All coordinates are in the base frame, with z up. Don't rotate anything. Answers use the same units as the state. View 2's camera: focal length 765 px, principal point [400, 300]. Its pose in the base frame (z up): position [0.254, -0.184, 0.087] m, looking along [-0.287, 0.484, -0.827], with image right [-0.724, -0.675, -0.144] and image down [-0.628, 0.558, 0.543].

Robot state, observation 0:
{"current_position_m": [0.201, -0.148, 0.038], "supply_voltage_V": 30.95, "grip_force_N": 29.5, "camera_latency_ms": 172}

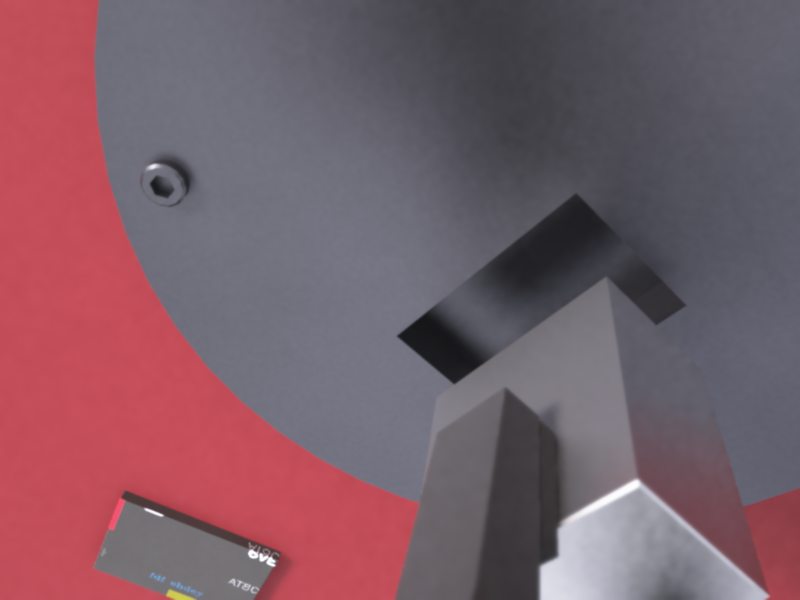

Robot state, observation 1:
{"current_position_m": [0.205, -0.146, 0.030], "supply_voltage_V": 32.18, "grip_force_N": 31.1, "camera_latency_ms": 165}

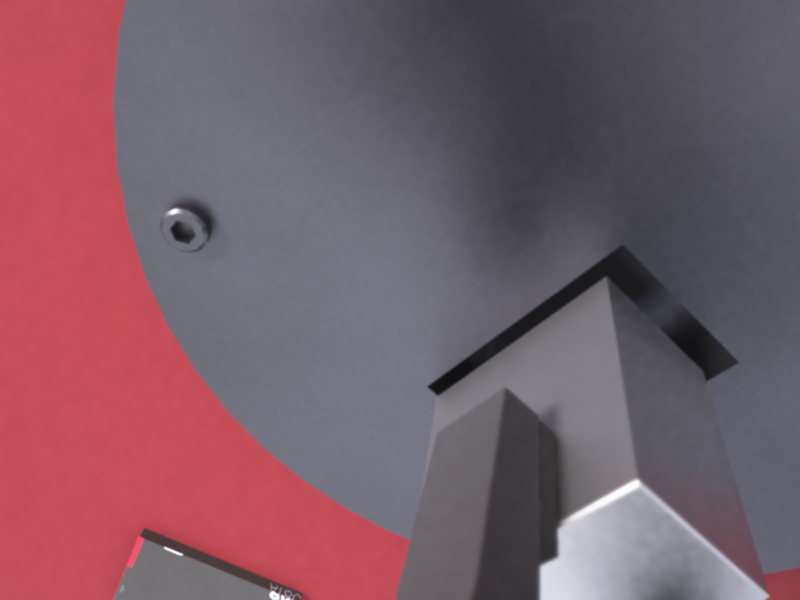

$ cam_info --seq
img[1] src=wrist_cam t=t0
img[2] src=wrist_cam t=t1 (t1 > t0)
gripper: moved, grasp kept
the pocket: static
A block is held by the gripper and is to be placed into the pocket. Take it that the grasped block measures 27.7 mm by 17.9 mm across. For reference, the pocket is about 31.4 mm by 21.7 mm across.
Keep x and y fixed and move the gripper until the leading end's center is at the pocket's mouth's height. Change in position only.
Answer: [0.000, 0.000, 0.000]

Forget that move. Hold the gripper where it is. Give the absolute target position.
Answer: [0.205, -0.146, 0.030]
